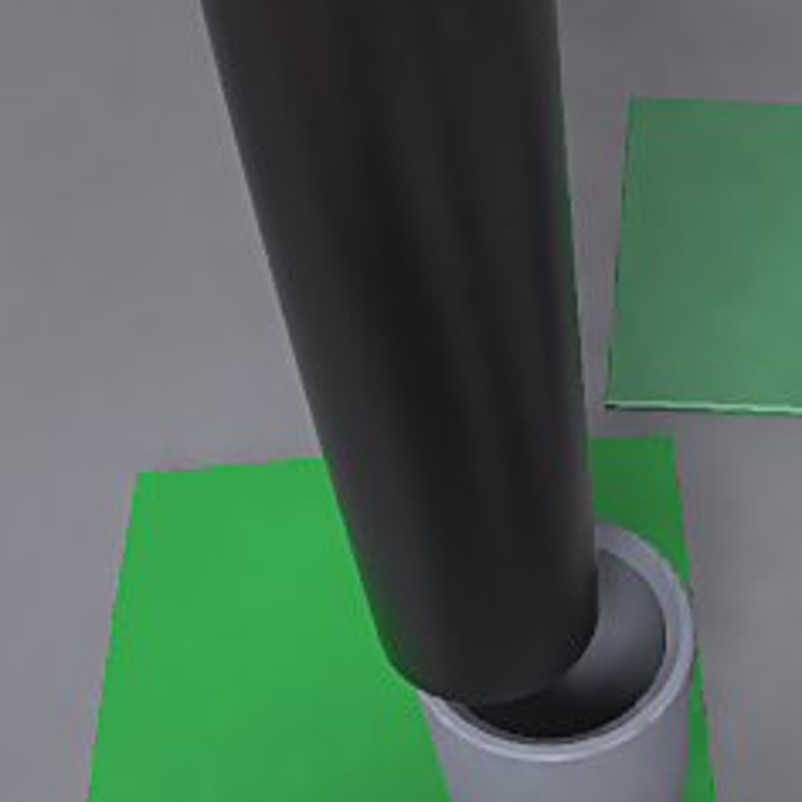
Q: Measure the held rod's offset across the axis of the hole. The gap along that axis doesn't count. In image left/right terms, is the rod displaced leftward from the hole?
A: Yes
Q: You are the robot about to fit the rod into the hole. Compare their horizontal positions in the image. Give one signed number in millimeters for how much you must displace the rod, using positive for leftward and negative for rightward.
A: -5.6 mm
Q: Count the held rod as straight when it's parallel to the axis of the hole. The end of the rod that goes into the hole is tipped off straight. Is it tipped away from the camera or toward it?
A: toward
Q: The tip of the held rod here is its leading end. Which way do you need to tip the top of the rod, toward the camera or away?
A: toward
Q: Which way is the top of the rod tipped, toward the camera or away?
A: away
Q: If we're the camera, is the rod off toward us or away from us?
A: away from us
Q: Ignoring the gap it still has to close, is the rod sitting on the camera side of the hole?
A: No
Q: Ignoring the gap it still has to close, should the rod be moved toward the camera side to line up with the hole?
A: Yes
